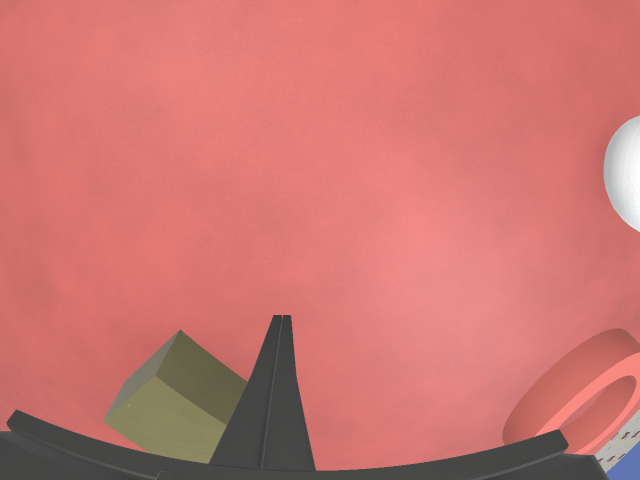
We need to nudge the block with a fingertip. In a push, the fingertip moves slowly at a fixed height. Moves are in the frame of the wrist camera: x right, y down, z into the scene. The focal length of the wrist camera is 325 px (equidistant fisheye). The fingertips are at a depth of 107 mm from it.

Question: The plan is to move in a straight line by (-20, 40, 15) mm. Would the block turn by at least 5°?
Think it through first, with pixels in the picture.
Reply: The push goes from (283, 332) to (242, 409).
In the picture, it goes mostly down.
The center of mass is at (186, 414). Projected to the push's height, it's at (188, 406).
The push's line passes right of the center of mass.
Pushing down, right of the center of mass, turns it clockwise.
Answer: Yes.

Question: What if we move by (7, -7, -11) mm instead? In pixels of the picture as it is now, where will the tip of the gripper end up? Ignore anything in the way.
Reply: (300, 319)

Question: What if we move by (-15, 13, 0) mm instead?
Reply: (241, 364)
